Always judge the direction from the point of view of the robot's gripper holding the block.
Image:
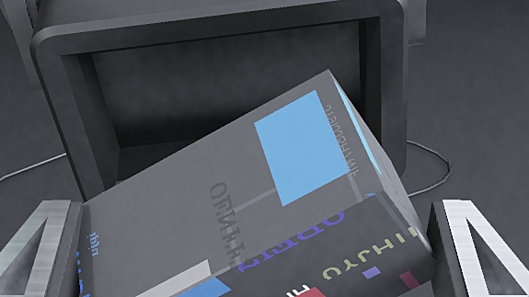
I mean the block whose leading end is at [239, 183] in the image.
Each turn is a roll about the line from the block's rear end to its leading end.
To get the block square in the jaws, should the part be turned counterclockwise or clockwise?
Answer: clockwise
